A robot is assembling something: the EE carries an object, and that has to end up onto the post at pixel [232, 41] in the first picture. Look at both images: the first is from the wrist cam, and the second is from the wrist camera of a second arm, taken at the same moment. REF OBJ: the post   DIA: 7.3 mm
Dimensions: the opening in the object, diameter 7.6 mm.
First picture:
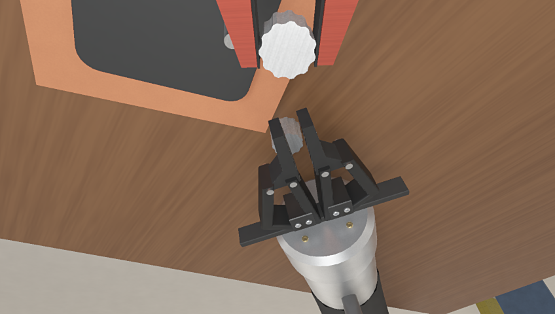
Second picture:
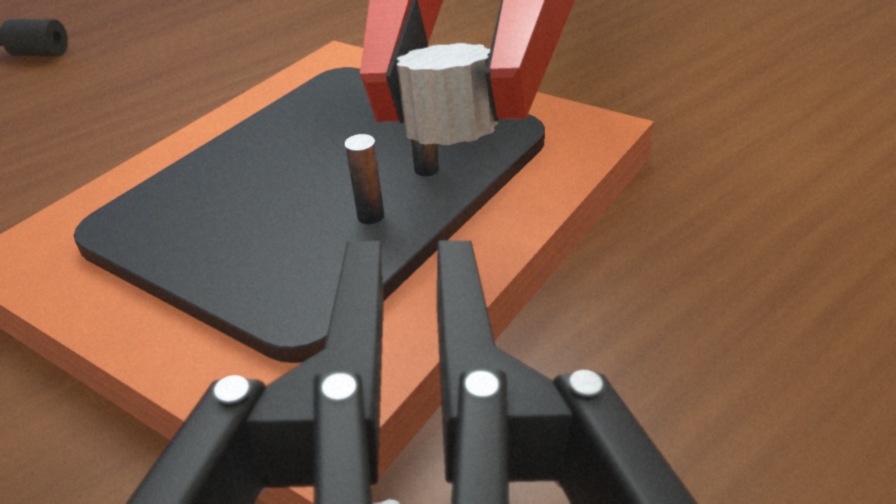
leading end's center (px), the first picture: [286, 37]
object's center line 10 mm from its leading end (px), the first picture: [287, 45]
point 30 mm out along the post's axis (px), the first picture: [233, 80]
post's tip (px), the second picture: [359, 142]
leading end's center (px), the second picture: [451, 128]
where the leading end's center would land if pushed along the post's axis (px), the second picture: [452, 143]
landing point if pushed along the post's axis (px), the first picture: [284, 33]
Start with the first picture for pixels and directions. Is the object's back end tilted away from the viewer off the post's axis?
no
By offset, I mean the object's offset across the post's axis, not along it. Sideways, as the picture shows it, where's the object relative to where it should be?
Too far right
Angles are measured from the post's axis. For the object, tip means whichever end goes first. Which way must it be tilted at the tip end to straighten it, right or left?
left
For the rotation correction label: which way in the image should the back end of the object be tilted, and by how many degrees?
Right, 4°
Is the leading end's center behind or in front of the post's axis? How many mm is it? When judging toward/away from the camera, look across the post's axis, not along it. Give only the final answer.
0.6 mm in front
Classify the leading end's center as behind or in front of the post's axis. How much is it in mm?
0.6 mm in front
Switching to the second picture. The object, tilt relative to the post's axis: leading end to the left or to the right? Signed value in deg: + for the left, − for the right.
-1
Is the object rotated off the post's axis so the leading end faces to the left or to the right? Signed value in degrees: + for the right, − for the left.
1
